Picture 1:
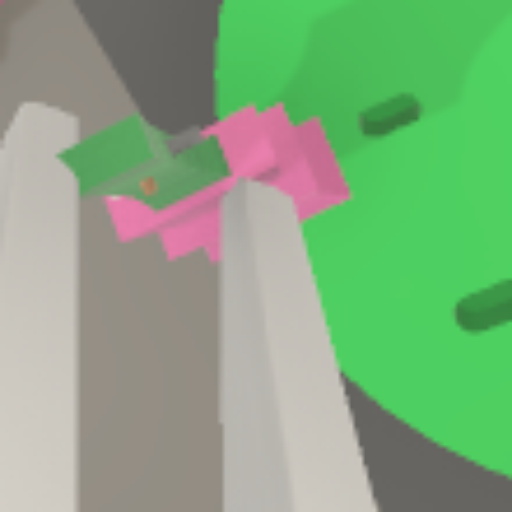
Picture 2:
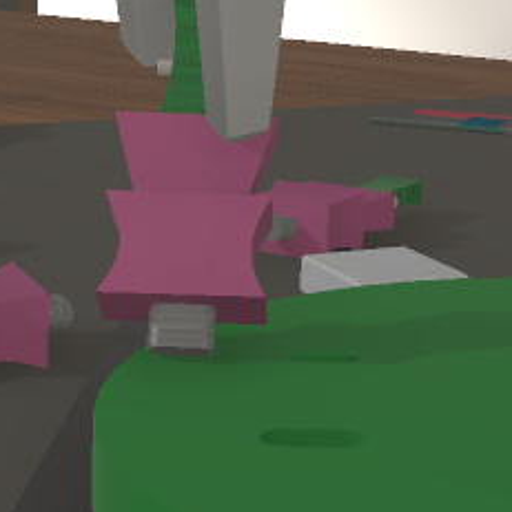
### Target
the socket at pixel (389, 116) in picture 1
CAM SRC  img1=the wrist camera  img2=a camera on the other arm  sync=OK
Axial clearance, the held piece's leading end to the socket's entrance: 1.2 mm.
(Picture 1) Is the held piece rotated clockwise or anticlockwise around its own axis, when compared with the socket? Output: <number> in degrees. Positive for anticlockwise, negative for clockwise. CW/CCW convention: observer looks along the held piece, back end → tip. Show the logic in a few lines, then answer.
Across its tip, its midline runs from (273, 180) to (284, 206)
Matched to the socket, that would run from (274, 180) to (284, 206)
So it's rolled about 2° anticlockwise
Answer: 2

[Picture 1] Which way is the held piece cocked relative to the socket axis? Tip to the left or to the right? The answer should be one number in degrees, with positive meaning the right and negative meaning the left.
18

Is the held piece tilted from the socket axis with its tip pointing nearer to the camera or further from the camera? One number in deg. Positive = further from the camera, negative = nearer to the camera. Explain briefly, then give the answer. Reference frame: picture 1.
Tip at (279, 193)
50 mm back along its center line: (122, 160)
If it were straight, that would be at (238, 397)
The difference has a component of 179.1 px nearer to the camera
At about 8.11 px/mm, that's 179.1 / 8.11 = 22.1 mm
Its back end leans asin(22.1 / 50) = 26° that way, so its tip points further from the camera
Answer: 26

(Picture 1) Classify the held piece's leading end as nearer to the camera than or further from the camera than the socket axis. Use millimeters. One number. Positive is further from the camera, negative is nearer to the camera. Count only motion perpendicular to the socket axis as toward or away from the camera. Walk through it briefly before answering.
Picture 1: tip at (279, 193), socket at (389, 116)
Picture 2: tip at (179, 351), socket at (324, 357)
Let g be the gap along the axis, d the offset away from picture 1's camera, and s the offset to the right in picture 1
s ≈ -13.6 mm
In picture 1 it looks 11.6 mm out along the axis: 0.39 g + 0.92 d + 0.08 s = 11.6
In picture 2 it looks 0.4 mm out along the axis: 0.96 g - 0.23 d - 0.17 s = 0.4
Solving: g = 1.2 mm, d = 13.3 mm
Answer: 13.3

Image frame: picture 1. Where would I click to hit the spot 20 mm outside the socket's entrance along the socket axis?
(386, 179)

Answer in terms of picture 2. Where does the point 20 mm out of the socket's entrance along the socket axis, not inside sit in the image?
(329, 211)

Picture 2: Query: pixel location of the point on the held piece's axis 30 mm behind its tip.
(197, 141)

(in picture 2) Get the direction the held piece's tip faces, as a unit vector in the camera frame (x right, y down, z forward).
[0.00, 0.90, -0.44]

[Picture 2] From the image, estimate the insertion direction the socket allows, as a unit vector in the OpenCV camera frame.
[-0.04, 0.99, 0.11]

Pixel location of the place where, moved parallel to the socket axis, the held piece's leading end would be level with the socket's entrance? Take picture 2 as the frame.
(179, 360)

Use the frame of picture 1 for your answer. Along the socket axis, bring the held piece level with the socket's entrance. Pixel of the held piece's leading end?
(279, 189)

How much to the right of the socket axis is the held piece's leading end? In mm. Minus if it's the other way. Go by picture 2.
-18.9

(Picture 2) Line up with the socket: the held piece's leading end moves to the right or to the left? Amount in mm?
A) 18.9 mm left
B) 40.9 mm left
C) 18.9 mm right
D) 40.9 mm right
C
